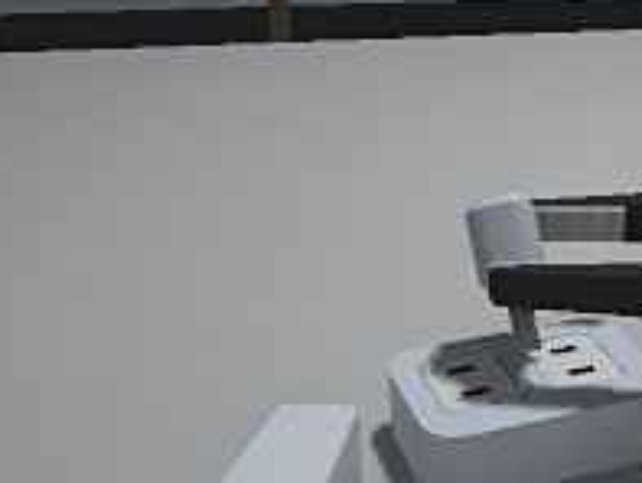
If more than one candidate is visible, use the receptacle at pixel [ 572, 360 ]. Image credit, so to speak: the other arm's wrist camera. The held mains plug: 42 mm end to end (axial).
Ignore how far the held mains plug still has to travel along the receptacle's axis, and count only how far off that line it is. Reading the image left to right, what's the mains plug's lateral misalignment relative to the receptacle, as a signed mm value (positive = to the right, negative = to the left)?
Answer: -11.9 mm
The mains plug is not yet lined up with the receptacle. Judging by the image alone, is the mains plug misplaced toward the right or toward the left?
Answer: Toward the left
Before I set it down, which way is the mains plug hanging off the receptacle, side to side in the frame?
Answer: Left
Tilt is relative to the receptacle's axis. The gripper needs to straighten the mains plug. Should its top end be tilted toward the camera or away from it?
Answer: toward
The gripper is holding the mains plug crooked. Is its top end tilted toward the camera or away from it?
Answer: away
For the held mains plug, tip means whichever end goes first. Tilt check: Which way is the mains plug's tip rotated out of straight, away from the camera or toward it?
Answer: The tip is rotated 31° toward the camera.
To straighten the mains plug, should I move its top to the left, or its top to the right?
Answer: Top to the right
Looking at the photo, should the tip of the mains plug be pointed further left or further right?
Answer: It should be pointed further left.
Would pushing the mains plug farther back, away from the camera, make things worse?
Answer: No
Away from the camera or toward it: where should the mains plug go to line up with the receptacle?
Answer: Away from it
